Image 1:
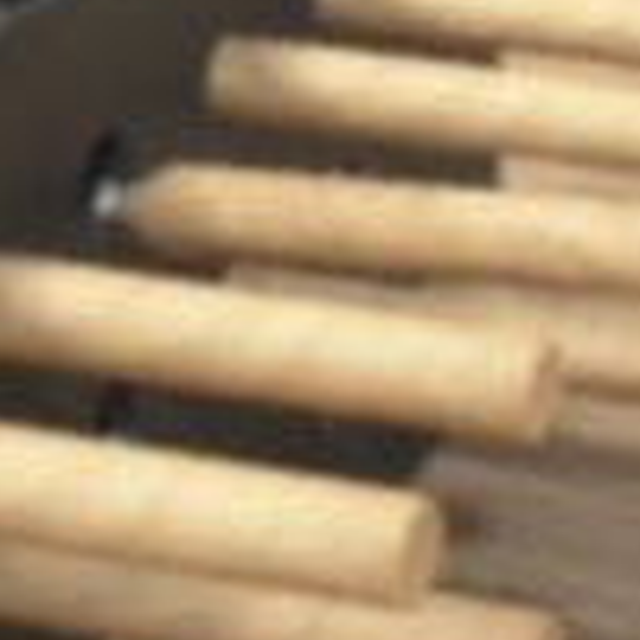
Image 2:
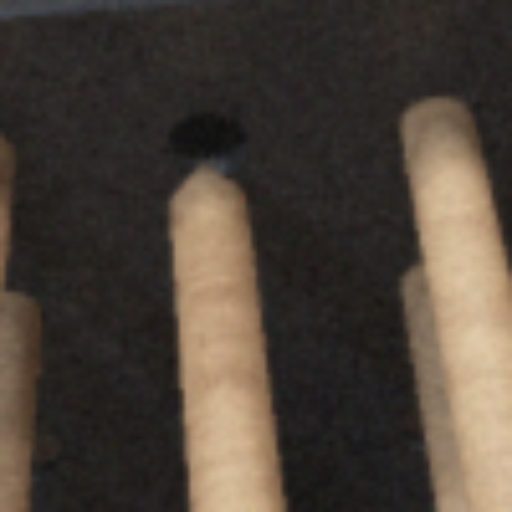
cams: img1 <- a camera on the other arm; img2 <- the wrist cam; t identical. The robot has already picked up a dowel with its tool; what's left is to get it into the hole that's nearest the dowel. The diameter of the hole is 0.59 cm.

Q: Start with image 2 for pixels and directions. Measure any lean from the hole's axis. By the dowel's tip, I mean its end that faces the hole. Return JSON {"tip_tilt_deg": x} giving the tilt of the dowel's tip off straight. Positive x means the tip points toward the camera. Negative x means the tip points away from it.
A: {"tip_tilt_deg": -2}

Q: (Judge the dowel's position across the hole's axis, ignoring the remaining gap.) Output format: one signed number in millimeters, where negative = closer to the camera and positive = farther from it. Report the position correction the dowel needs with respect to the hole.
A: -1.6

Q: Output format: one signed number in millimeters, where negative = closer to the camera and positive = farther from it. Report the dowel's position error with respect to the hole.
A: 1.6

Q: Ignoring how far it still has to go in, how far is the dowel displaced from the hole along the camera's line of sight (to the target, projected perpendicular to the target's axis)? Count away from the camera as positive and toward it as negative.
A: +1.6 mm

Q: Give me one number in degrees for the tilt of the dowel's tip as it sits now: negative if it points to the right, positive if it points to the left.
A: +2°

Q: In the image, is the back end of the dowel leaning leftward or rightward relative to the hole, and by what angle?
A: Rightward, 2°
